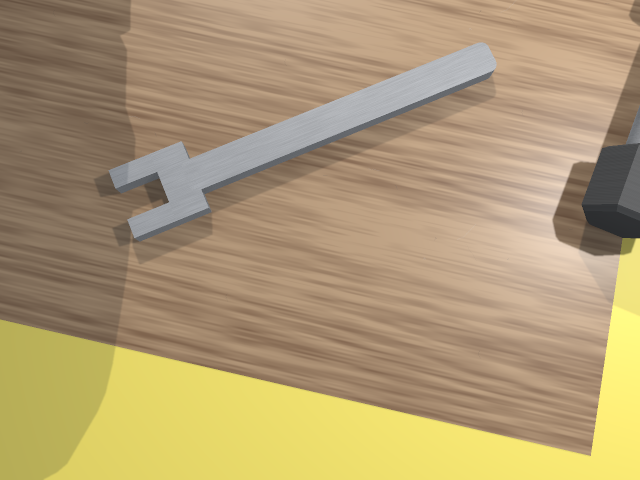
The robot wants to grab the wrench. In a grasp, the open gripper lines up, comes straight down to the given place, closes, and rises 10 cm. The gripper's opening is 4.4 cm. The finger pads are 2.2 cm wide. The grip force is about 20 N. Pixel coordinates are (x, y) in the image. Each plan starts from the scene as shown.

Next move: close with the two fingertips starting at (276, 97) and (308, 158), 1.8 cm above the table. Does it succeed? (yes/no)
no

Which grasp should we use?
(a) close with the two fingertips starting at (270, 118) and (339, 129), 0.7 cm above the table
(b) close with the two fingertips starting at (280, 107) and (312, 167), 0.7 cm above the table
(b)

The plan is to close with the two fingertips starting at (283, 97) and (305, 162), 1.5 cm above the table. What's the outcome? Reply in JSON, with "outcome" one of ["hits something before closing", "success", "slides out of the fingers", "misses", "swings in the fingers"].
{"outcome": "misses"}
